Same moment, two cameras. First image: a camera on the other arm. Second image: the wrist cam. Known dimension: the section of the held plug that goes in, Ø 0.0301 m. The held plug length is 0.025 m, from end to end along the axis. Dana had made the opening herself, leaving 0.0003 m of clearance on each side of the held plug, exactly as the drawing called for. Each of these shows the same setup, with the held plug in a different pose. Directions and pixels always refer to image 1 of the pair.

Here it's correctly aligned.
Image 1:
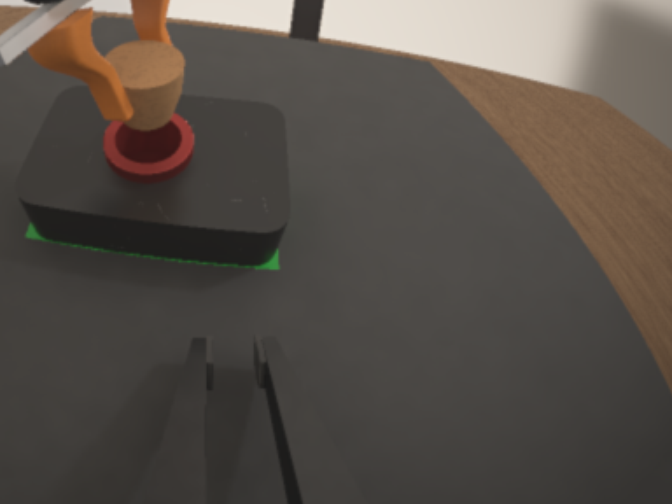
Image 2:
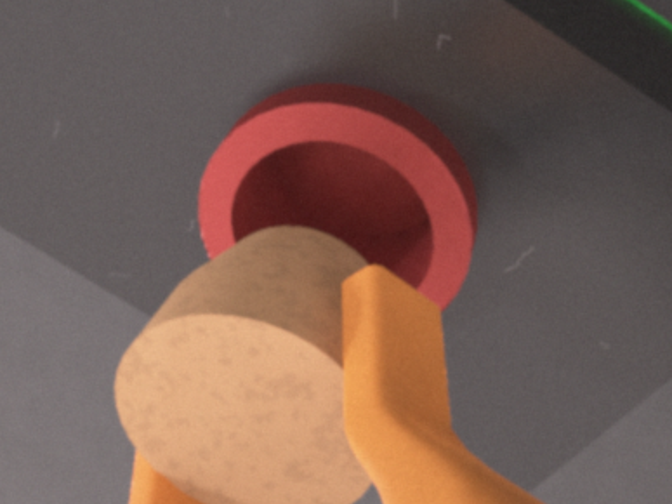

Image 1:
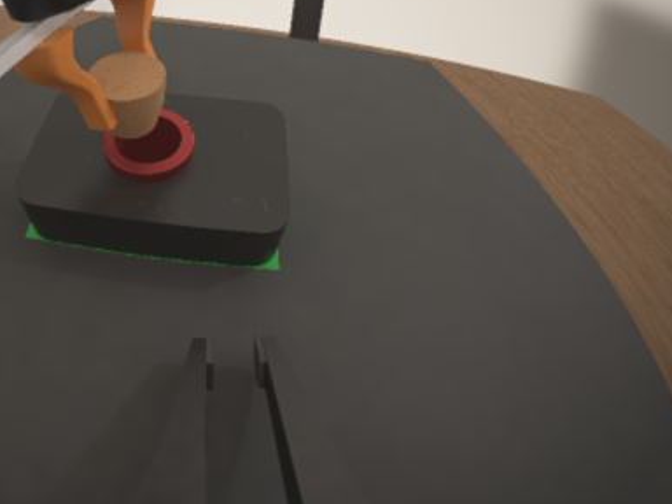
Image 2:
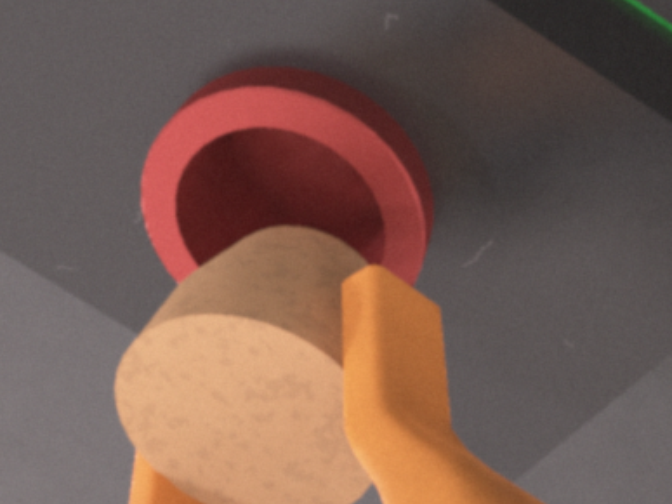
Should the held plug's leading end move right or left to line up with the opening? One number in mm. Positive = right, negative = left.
+6.9

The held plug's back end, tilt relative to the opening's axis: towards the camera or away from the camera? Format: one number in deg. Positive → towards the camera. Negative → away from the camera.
+1

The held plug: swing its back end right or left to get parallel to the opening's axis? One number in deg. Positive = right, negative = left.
0

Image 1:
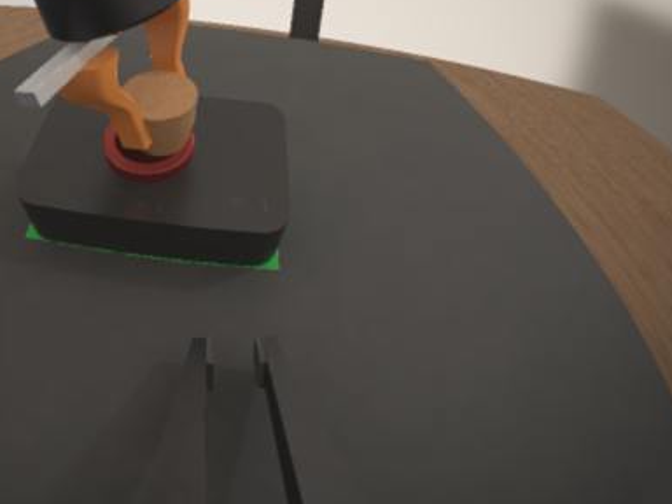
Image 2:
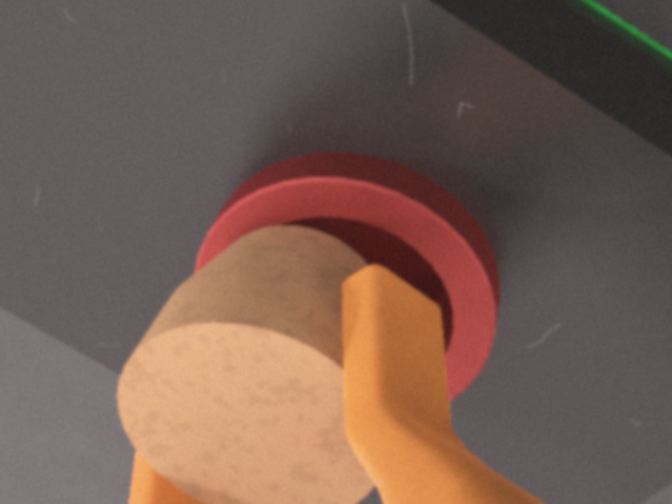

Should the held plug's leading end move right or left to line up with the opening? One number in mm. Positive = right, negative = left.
-6.1

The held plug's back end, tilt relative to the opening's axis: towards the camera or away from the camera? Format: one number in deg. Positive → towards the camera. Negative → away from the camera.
-1

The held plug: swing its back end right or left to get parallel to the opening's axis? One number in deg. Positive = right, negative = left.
+1

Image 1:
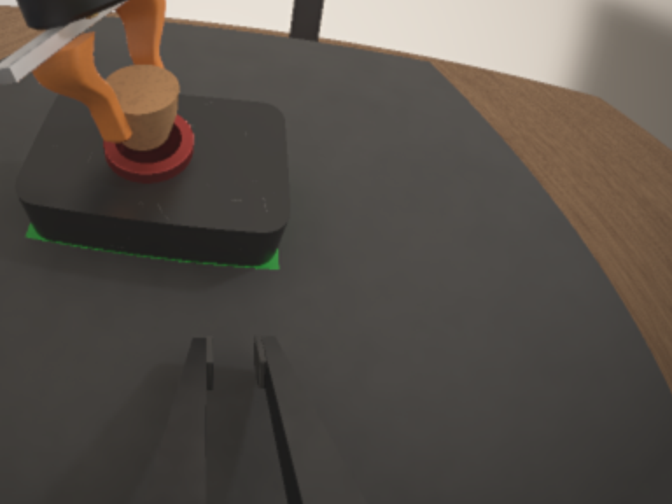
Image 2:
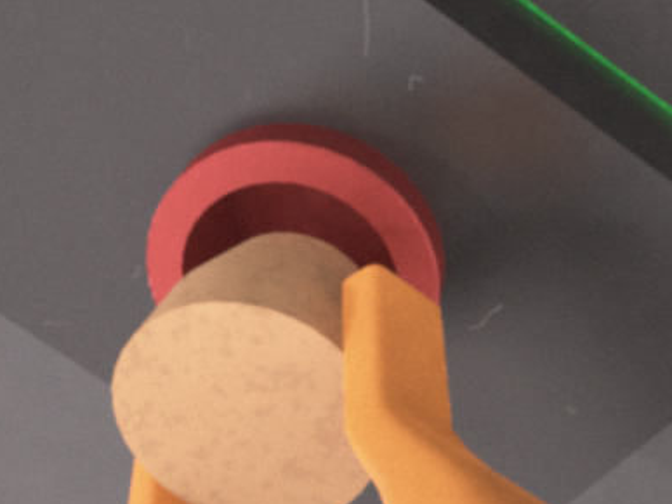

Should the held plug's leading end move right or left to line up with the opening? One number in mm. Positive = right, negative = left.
+1.8

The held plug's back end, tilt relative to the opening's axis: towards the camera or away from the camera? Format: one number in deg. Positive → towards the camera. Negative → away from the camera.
0

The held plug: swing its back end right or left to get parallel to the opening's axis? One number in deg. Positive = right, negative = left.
0

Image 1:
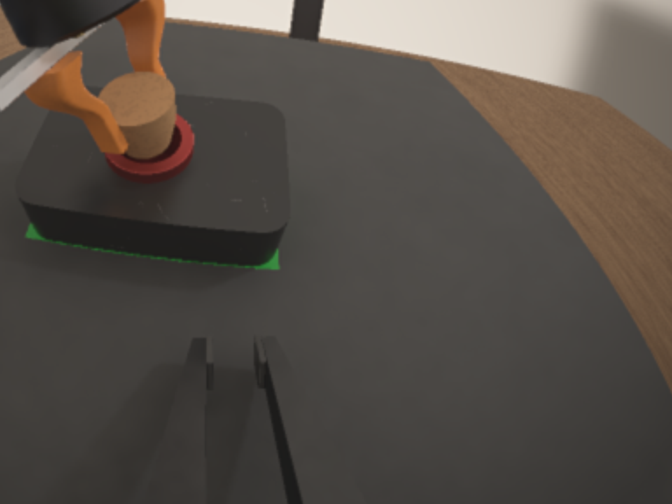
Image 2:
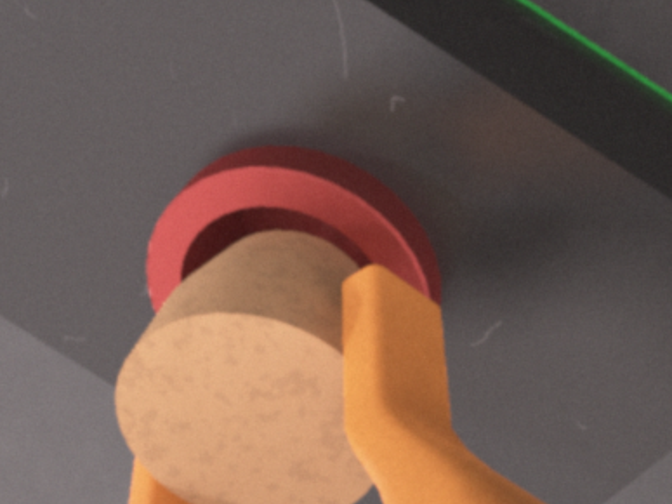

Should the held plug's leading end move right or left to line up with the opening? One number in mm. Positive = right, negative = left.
+1.1

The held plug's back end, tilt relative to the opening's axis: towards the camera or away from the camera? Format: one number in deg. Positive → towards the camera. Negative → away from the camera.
+2

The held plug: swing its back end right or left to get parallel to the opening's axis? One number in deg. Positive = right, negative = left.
+7

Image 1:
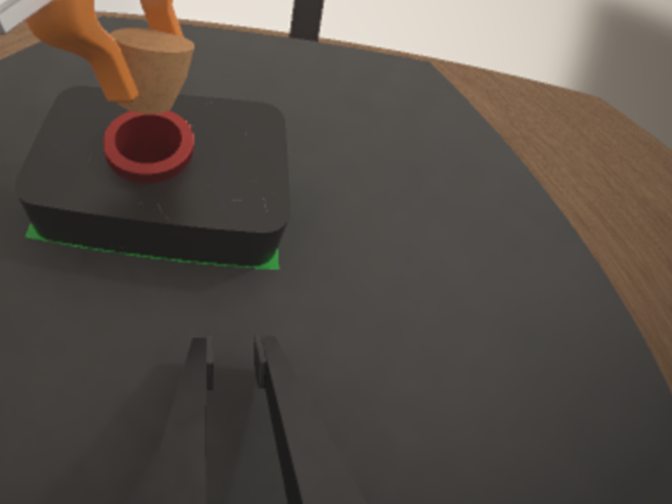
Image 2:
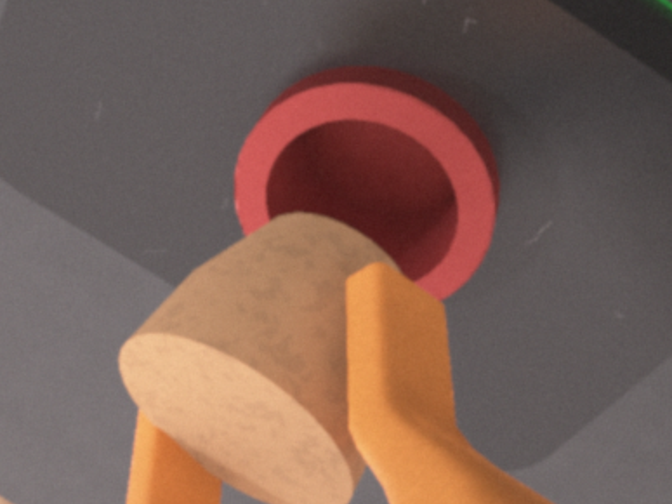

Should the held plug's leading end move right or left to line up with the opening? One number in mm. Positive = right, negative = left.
+0.8

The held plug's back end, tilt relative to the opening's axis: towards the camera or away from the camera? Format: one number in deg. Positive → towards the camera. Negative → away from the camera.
-18

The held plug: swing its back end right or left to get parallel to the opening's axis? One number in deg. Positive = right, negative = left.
-11
